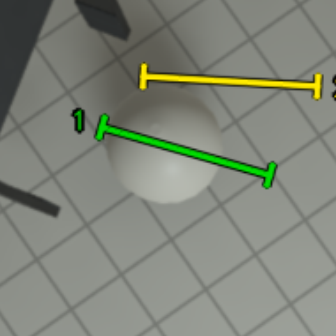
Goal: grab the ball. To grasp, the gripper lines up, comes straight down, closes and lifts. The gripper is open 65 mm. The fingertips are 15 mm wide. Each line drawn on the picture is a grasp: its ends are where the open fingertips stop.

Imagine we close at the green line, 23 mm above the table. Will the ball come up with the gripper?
Yes
